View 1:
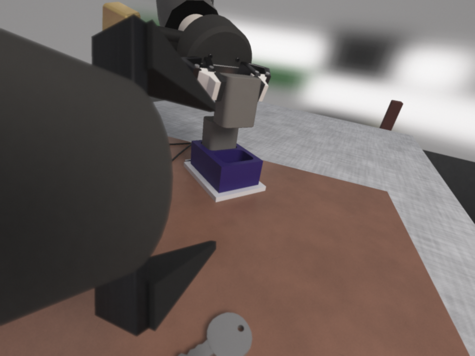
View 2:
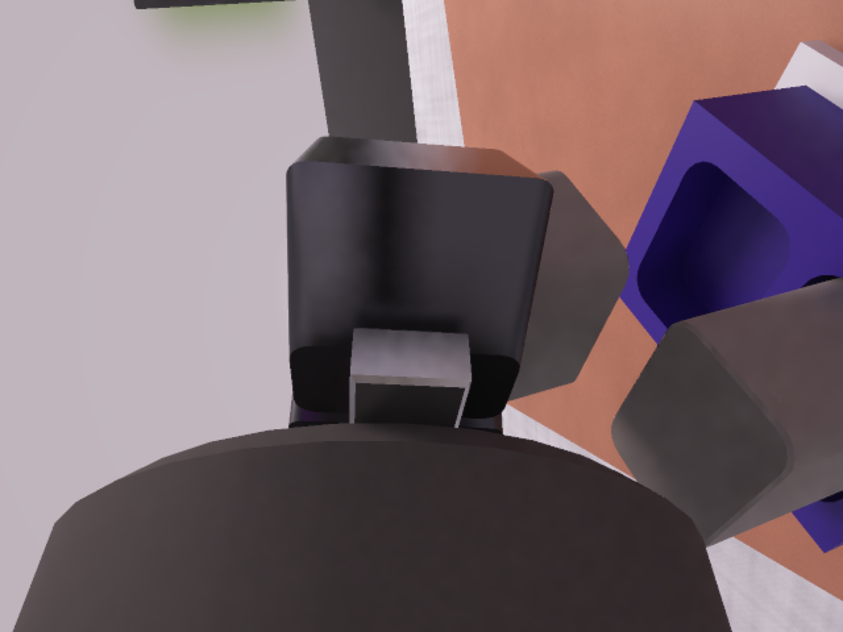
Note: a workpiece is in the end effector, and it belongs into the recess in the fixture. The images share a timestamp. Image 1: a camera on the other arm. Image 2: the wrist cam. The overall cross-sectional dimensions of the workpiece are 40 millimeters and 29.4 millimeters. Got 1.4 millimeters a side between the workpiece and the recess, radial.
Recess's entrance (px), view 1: [233, 155]
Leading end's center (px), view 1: [233, 124]
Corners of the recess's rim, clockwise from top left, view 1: [211, 152], [241, 149], [255, 159], [225, 163]
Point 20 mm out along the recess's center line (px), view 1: [235, 140]
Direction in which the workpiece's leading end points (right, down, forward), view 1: [-0.13, 0.87, 0.47]
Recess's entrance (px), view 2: [701, 266]
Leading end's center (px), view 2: [563, 281]
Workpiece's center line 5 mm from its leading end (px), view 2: [542, 286]
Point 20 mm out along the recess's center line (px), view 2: [630, 284]
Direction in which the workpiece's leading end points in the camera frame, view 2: [0.93, -0.22, 0.30]
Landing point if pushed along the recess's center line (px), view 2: [713, 247]
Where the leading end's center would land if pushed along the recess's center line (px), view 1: [229, 156]

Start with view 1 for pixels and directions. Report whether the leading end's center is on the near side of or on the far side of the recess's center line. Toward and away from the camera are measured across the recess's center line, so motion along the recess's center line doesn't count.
Near side

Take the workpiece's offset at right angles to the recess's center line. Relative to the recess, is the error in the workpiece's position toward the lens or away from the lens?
Toward the lens
